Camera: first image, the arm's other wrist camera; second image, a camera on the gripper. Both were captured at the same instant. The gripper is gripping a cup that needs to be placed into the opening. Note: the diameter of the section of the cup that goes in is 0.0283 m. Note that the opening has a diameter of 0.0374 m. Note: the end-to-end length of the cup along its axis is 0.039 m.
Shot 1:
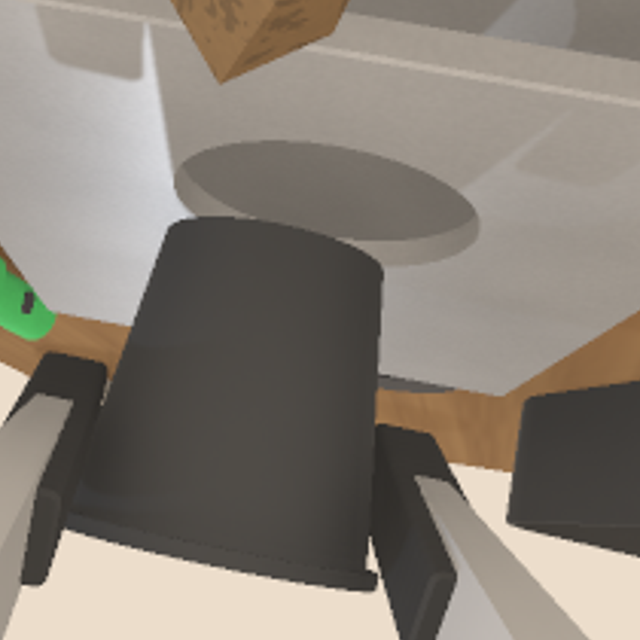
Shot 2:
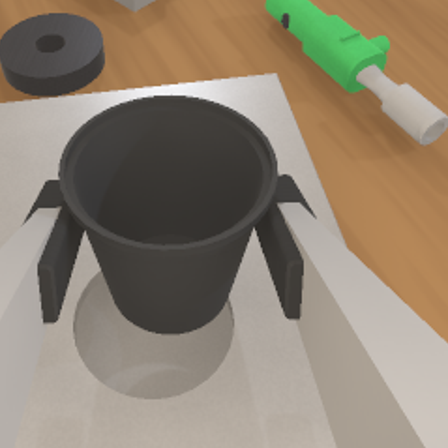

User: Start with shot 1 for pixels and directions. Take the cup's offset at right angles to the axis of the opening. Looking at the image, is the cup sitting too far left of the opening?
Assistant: Yes
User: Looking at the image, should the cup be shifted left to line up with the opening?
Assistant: No
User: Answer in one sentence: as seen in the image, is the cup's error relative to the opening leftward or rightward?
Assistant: Its error is leftward.
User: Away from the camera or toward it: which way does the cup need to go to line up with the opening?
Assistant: toward
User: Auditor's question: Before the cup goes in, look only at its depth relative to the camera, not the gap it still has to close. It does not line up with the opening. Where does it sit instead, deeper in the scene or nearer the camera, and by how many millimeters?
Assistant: Deeper in the scene, 7.1 mm
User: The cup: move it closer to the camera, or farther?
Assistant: Closer
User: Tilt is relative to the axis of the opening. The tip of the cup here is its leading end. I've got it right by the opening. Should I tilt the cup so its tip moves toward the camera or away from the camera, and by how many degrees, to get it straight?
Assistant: Tip away from the camera, 4°
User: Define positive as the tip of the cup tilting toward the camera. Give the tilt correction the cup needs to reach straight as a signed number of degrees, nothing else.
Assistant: -4
